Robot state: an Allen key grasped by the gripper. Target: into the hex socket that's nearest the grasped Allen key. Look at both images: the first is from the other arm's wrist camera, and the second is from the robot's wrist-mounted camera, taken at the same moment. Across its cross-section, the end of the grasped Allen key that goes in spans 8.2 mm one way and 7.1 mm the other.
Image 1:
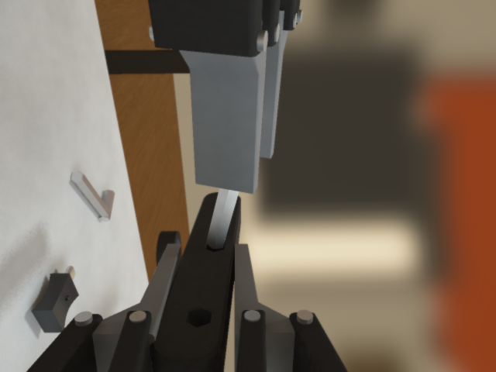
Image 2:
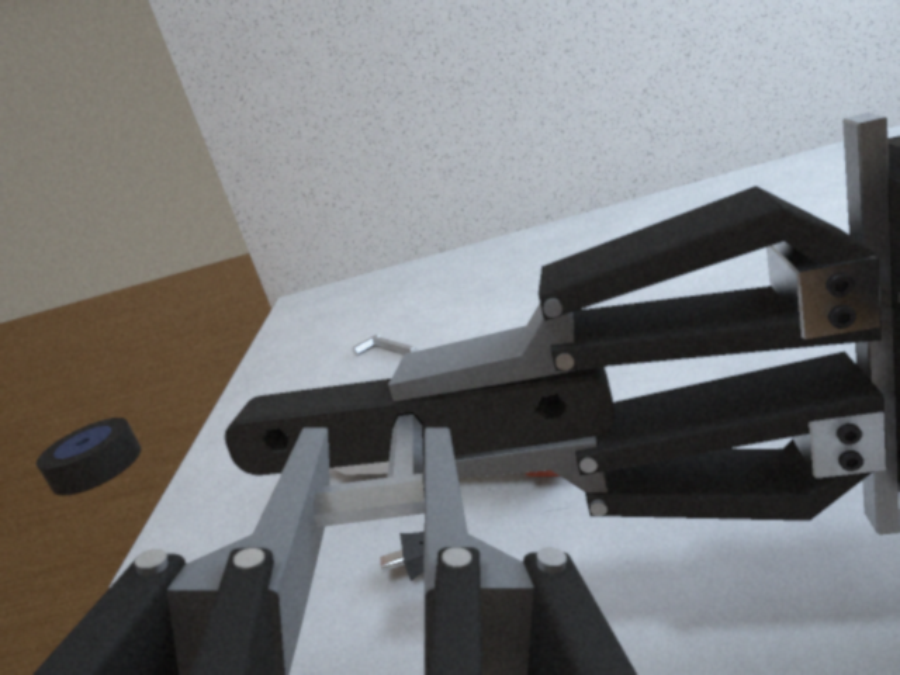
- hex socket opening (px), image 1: (215, 245)
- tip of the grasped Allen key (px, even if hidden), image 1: (215, 243)
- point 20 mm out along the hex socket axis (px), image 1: (214, 201)
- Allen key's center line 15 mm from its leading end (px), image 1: (222, 215)
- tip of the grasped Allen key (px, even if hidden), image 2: (407, 427)
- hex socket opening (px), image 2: (408, 424)
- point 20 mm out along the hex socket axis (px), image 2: (395, 464)
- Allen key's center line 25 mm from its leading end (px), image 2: (406, 454)
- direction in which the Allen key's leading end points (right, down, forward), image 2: [-0.05, -0.13, 0.99]
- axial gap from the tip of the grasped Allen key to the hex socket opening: 1 mm
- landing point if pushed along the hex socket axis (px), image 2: (408, 424)
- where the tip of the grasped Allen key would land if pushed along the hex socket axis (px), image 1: (215, 245)
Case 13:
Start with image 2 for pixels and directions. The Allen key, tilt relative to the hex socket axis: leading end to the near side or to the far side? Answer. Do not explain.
far side
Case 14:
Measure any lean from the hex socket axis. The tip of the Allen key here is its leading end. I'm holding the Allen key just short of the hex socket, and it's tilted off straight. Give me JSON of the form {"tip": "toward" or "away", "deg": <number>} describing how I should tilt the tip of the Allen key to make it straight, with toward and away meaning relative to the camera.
{"tip": "toward", "deg": 18}
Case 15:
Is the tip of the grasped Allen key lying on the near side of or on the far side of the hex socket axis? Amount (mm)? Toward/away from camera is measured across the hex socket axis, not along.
0 mm
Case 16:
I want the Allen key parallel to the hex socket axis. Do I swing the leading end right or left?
right
